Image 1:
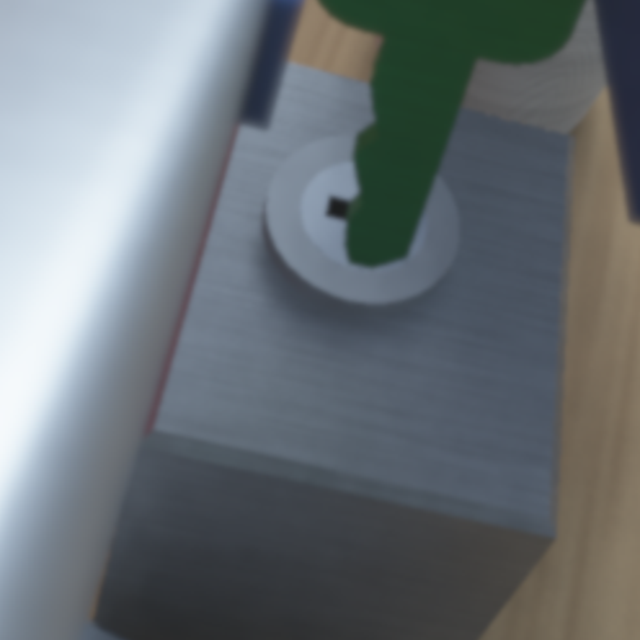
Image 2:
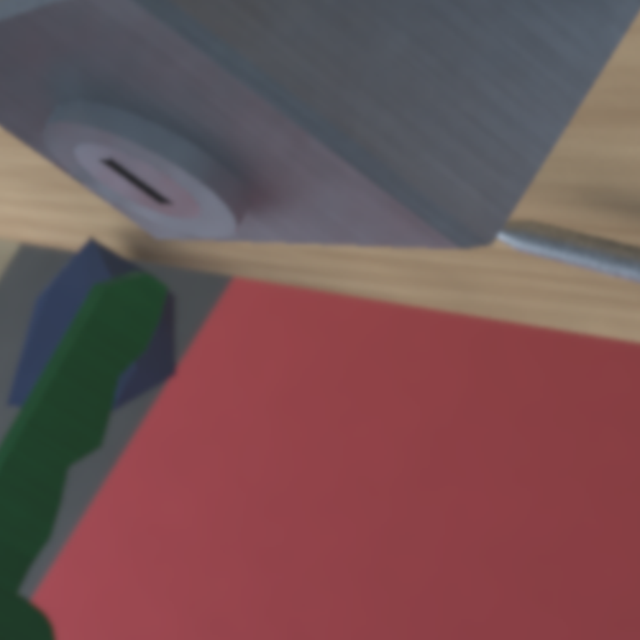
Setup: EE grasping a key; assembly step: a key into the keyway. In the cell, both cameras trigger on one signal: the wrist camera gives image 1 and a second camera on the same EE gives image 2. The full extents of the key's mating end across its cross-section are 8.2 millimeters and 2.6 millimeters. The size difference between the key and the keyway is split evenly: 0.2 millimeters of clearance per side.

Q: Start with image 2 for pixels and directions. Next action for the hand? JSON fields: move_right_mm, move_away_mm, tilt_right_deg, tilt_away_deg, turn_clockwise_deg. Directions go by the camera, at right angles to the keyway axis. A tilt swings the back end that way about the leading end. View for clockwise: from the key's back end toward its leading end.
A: {"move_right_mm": -6.1, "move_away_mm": 11.0, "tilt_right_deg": -2, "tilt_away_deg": -2, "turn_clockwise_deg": 0}
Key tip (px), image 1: (362, 256)
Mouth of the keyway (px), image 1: (364, 215)
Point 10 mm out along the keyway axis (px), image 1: (385, 161)
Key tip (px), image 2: (151, 278)
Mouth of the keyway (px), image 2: (136, 181)
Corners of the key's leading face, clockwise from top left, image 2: (133, 271), (147, 272), (168, 285), (154, 283)
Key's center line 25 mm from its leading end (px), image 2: (16, 507)
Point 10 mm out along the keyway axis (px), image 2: (84, 264)
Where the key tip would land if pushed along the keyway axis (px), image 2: (211, 182)
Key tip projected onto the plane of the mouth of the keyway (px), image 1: (339, 312)
